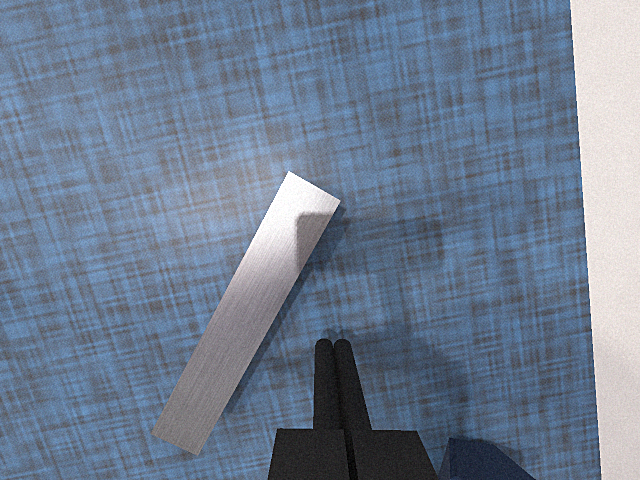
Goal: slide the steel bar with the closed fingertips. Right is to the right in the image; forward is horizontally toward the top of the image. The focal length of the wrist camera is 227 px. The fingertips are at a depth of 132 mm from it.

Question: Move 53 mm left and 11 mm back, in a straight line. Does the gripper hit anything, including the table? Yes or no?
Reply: Yes

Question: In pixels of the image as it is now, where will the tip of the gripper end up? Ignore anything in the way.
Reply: [241, 371]

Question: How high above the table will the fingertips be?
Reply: 16 mm

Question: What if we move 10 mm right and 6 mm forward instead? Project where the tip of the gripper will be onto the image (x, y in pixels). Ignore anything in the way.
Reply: [350, 343]

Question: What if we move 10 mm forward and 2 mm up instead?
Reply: [333, 338]

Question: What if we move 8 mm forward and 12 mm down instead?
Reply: [331, 328]
